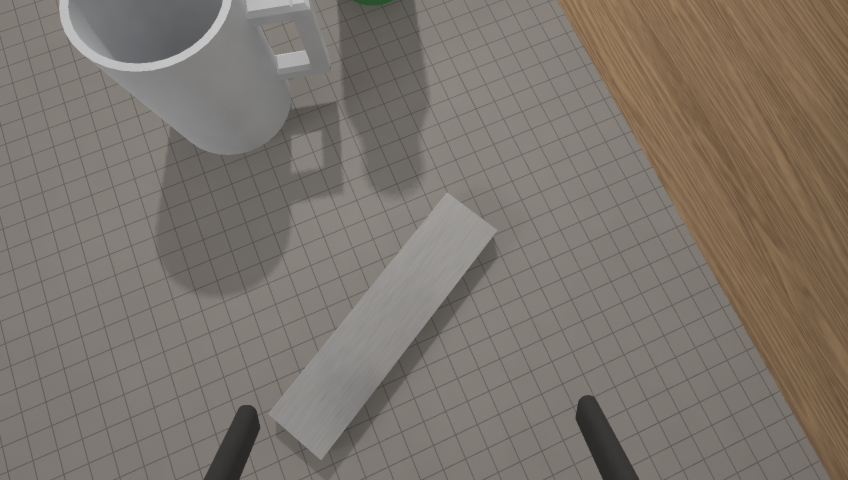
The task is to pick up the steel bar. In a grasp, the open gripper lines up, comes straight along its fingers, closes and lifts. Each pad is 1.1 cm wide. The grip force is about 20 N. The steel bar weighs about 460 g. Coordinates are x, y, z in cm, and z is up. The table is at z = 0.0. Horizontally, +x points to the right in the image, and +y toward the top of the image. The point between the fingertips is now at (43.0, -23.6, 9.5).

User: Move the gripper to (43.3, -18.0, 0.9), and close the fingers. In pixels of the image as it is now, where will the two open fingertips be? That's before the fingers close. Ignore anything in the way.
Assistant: (334, 266) and (512, 262)

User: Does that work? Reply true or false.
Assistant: false

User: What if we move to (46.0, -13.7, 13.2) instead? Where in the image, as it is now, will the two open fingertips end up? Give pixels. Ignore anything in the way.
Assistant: (354, 36) and (712, 33)

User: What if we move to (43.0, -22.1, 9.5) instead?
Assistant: (264, 360) and (571, 352)
